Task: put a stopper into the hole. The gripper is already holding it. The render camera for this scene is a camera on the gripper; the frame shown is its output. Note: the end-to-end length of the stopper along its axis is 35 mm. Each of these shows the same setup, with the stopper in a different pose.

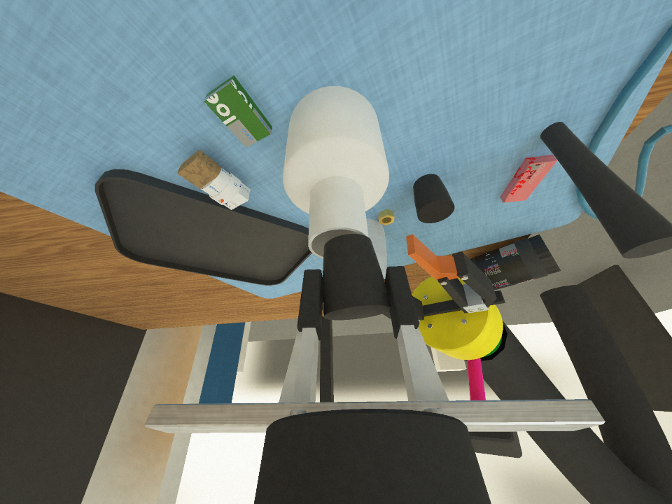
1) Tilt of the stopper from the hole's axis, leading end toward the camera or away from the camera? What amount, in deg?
toward, 6°

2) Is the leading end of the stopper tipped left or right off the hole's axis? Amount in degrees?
left, 4°

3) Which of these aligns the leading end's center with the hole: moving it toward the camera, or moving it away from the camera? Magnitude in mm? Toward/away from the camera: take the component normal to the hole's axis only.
away, 3.7 mm

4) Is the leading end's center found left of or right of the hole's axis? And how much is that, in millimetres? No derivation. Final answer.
right, 4.8 mm

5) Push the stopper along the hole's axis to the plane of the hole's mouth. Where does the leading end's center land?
[347, 241]

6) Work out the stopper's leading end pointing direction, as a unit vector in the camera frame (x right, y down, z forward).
[-0.11, -0.90, 0.43]

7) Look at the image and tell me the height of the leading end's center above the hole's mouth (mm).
2.8 mm

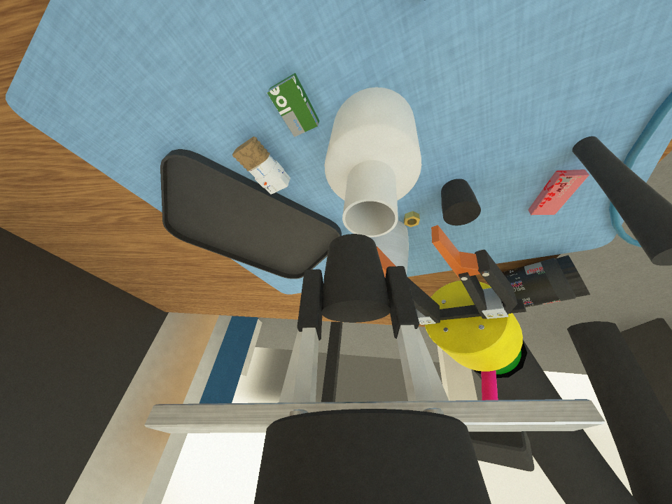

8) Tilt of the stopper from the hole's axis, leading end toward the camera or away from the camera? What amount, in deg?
toward, 3°

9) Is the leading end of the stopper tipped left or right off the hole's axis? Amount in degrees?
left, 7°

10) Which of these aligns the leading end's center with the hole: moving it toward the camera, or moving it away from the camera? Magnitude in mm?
away, 4.0 mm

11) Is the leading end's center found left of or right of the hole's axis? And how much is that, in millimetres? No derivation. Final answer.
left, 8.9 mm

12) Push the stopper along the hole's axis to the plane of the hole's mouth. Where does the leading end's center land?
[355, 214]

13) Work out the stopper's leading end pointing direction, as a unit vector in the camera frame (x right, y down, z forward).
[-0.01, -0.84, 0.54]

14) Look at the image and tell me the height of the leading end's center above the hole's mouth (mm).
24.9 mm

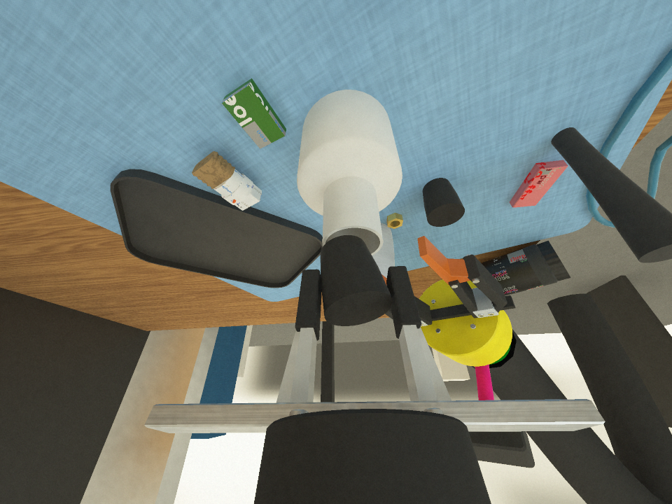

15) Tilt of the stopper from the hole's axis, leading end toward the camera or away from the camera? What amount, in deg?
away, 8°

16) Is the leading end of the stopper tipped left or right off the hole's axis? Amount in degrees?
left, 10°

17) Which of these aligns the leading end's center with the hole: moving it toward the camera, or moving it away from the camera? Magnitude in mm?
toward, 0.1 mm

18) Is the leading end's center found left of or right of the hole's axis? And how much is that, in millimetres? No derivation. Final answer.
left, 5.3 mm

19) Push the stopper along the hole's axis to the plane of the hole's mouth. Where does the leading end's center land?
[343, 245]

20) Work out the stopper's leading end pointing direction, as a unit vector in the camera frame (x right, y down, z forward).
[-0.18, -0.74, 0.65]

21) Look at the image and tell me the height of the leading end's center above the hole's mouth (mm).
4.1 mm

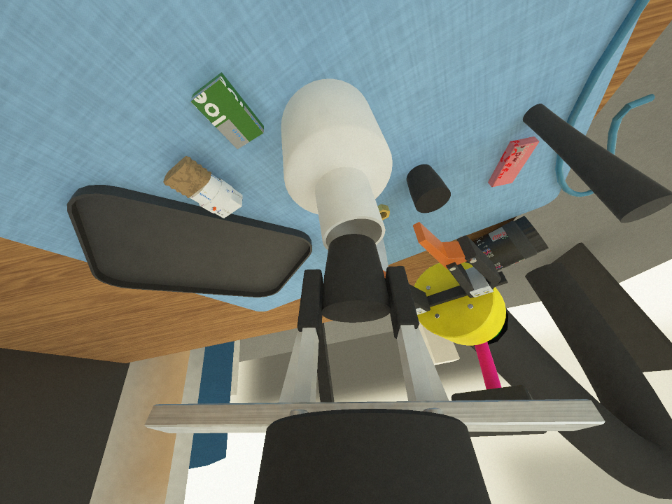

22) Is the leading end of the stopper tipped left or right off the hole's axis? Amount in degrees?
right, 8°

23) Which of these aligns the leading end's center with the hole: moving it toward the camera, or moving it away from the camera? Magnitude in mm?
toward, 4.4 mm

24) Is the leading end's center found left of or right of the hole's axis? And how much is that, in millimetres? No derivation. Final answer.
left, 2.3 mm

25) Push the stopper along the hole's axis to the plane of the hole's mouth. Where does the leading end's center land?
[351, 243]

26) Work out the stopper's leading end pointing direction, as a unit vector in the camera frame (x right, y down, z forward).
[-0.01, -0.84, 0.54]

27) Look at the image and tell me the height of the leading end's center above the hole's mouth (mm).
3.2 mm

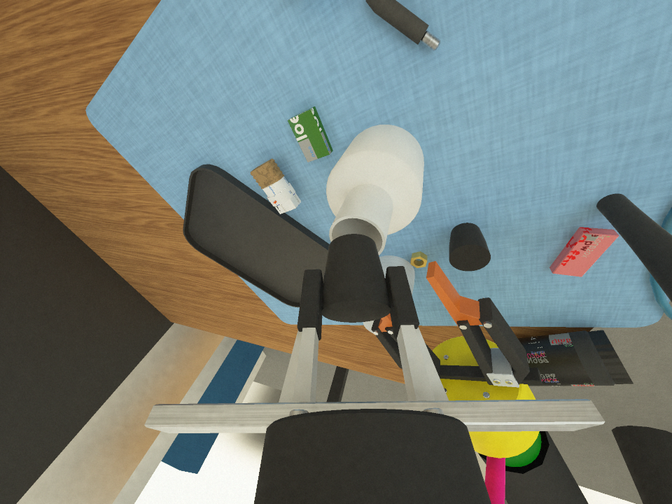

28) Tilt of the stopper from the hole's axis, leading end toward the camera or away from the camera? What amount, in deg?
toward, 10°

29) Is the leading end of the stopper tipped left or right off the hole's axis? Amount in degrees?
left, 19°

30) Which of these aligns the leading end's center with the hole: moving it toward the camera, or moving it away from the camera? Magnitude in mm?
away, 3.6 mm

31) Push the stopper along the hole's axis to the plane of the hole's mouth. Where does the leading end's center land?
[357, 234]

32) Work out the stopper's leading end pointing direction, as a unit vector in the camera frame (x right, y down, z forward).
[-0.01, -0.84, 0.54]

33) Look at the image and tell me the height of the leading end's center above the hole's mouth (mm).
11.4 mm

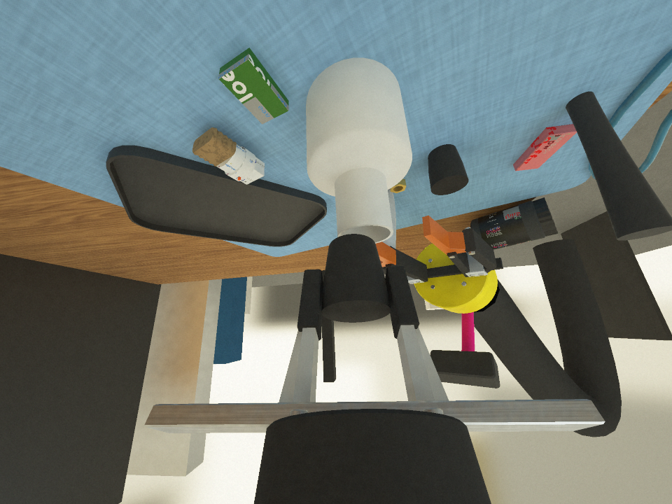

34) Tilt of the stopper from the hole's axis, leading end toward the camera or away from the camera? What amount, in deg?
away, 15°

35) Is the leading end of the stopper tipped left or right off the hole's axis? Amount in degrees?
0°

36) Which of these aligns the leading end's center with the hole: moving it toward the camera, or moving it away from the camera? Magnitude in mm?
away, 13.5 mm

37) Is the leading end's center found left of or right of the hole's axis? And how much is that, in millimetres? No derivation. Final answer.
left, 7.9 mm

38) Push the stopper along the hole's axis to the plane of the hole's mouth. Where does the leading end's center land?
[350, 228]

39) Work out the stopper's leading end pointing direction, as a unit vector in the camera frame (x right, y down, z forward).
[-0.01, -0.84, 0.54]

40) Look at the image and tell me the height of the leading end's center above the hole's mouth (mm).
11.5 mm

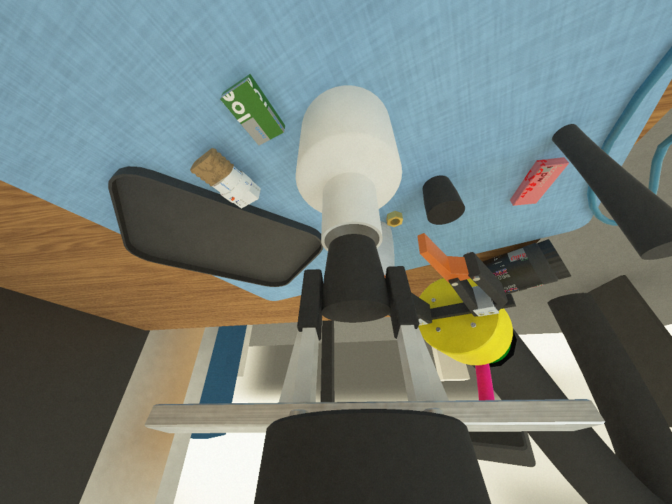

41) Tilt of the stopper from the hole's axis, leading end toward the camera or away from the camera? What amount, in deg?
0°

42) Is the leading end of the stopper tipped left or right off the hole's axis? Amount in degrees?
0°

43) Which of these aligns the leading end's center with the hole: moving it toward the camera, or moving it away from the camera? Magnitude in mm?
0.0 mm

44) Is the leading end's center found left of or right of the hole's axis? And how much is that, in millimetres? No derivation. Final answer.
0.0 mm

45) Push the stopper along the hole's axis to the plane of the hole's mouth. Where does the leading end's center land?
[351, 241]

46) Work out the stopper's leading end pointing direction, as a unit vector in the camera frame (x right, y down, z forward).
[-0.01, -0.84, 0.54]

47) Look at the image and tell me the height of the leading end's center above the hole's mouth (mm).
4.3 mm

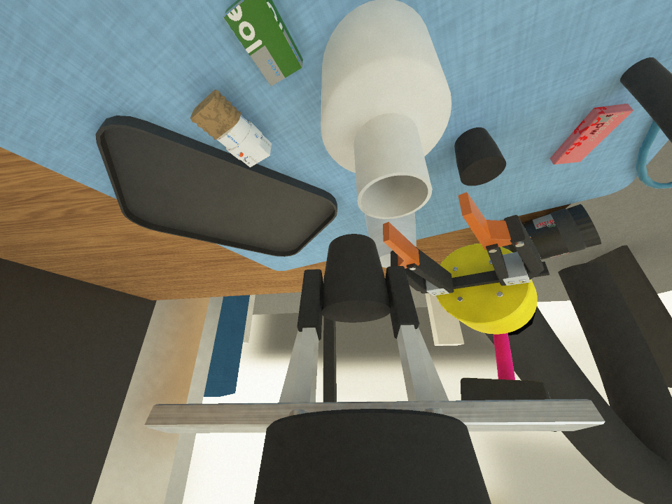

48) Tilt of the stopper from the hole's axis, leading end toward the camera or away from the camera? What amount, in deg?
away, 7°

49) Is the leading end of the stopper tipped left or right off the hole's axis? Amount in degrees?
left, 1°

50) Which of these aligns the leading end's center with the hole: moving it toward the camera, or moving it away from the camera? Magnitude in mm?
toward, 21.7 mm

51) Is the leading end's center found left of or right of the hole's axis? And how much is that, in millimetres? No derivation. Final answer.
left, 22.4 mm

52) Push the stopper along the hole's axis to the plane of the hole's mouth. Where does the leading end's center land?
[351, 228]

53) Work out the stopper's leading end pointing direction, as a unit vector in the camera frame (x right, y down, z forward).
[-0.01, -0.84, 0.54]

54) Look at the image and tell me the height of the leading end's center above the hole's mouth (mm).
12.4 mm
